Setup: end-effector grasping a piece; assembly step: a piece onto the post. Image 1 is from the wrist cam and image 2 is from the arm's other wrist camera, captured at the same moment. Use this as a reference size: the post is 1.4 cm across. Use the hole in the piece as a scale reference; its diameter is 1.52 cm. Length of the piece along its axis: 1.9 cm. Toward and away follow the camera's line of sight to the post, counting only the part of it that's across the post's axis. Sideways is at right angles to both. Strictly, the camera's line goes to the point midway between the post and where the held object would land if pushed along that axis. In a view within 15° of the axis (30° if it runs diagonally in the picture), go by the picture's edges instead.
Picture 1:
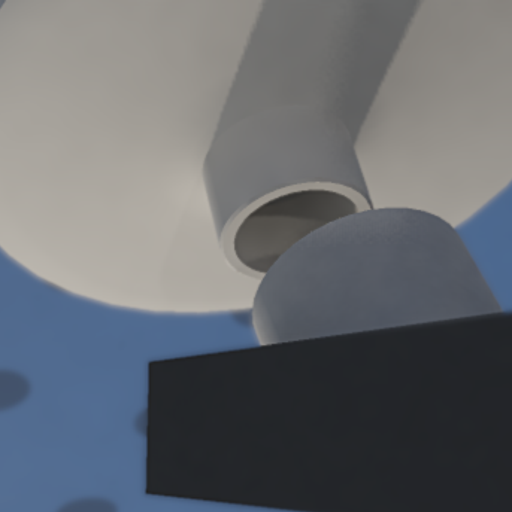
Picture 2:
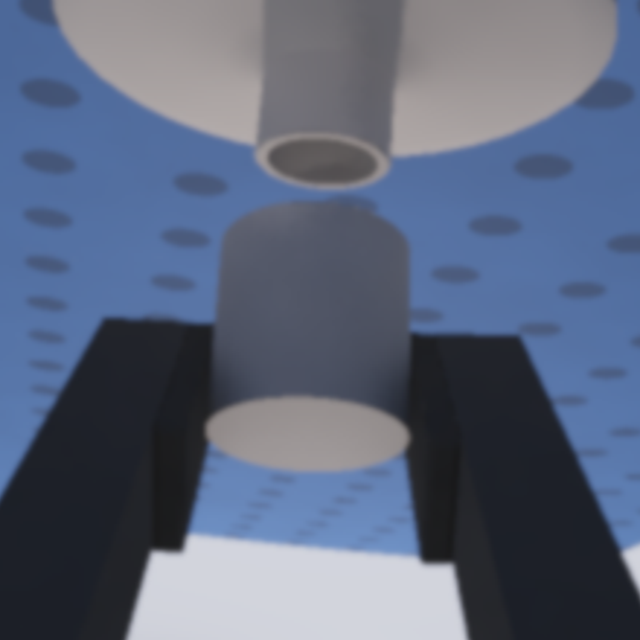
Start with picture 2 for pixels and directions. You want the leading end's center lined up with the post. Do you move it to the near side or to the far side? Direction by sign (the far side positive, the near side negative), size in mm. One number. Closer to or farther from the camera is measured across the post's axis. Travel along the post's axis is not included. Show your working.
Picture 2: leading end at (315, 247), post at (322, 162)
Picture 1: leading end at (357, 289), post at (296, 233)
Let g be the gap along the axis, d the offset away from picture 2's camera, and s the offset to the right in picture 2
s ≈ 0.0 mm
In picture 2 it looks 8.1 mm out along the axis: 0.91 g + 0.42 d = 8.1
In picture 1 it looks 3.4 mm across the axis (right is positive): -0.56 d + 0.83 s = 3.4
Solving: g = 11.7 mm, d = -6.1 mm
So: 6.1
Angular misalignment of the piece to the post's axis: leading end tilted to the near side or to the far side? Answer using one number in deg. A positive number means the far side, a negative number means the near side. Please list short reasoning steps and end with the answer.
Leading end at (315, 247)
10 mm back along its center line: (311, 342)
If it were straight, that would be at (307, 348)
The difference has a component of 4.5 px to the near side
At about 3.2 px/mm, that's 4.5 / 3.2 = 1.4 mm
Its tail end leans asin(1.4 / 10) = 8° that way, so its leading end points to the far side
So: 8
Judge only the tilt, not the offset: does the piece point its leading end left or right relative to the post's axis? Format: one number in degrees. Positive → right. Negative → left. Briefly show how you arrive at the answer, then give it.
Leading end at (315, 247)
10 mm back along its center line: (311, 342)
If it were straight, that would be at (307, 348)
The difference has a component of 3.3 px right
At about 10.91 px/mm, that's 3.3 / 10.91 = 0.3 mm
Its tail end leans asin(0.3 / 10) = 2° that way, so its leading end points left
So: -2
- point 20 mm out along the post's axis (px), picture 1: (347, 411)
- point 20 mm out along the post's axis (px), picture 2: (307, 349)
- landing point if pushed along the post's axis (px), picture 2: (324, 136)
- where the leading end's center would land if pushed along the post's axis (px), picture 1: (325, 186)
